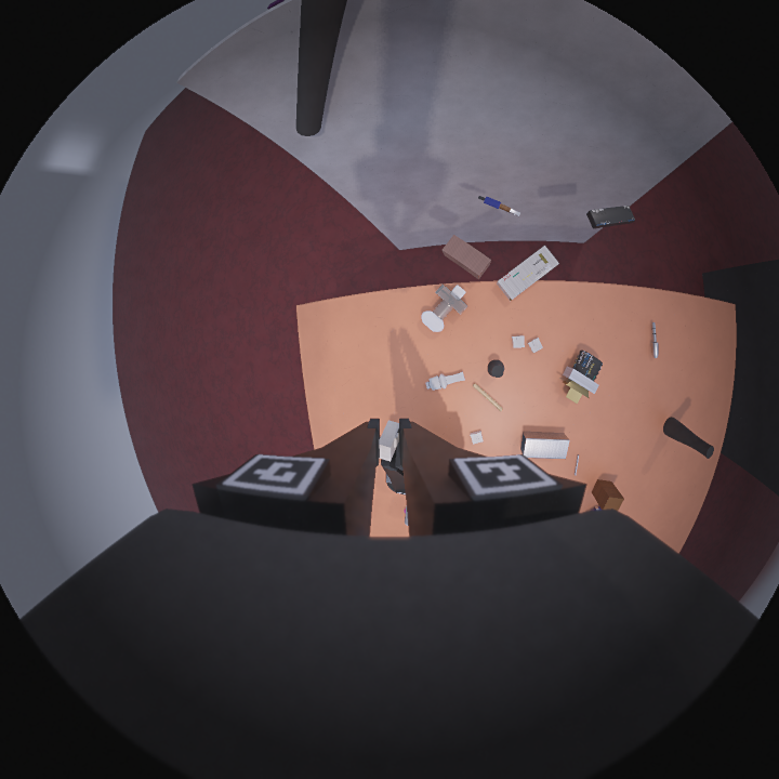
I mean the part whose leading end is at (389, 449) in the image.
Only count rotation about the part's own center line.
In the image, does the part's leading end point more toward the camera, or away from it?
Away
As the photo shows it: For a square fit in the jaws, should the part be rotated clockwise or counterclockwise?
Counterclockwise
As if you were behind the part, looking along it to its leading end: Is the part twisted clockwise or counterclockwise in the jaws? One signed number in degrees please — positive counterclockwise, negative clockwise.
-19.5
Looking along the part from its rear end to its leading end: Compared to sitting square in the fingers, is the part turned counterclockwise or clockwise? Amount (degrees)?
Clockwise, 19.5°
